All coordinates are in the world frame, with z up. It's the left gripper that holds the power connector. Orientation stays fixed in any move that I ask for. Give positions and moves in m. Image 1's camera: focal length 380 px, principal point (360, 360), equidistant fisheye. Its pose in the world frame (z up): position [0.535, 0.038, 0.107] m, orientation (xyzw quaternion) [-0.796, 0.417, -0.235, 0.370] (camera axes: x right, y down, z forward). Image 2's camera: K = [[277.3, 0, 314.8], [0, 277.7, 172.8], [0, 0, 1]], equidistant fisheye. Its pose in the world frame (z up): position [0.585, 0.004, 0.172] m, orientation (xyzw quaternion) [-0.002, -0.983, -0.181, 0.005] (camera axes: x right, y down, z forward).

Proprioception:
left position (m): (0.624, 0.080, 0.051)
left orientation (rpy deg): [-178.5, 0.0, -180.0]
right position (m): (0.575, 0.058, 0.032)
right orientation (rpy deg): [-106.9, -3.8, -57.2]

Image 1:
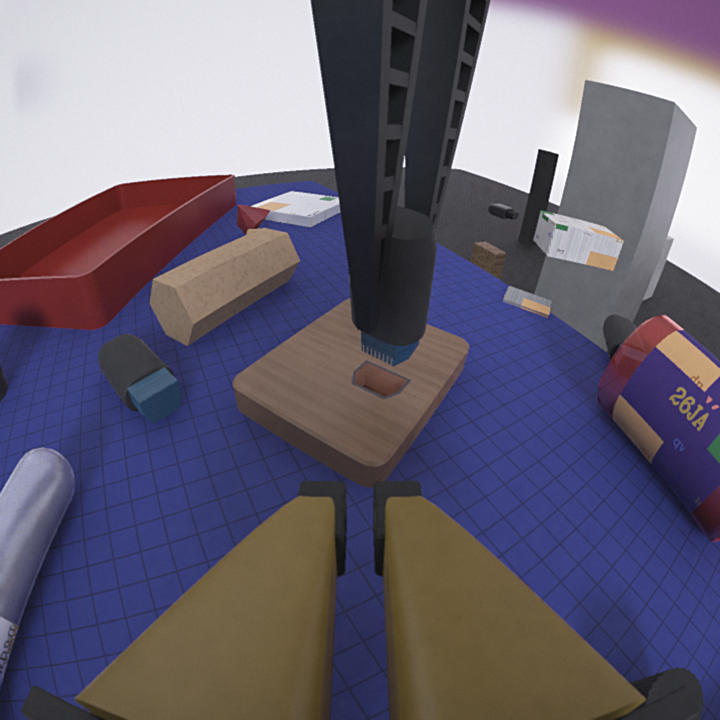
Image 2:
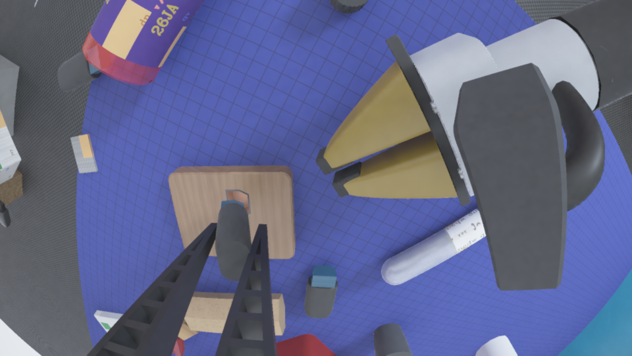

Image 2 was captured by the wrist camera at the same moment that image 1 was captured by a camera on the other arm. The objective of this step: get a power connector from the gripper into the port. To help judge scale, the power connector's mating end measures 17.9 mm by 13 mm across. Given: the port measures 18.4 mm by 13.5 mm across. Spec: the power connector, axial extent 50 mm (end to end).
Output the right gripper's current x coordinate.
0.575 m

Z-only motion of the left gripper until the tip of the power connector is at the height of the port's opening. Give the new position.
(0.624, 0.080, 0.032)

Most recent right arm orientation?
[-106.9, -3.8, -57.2]
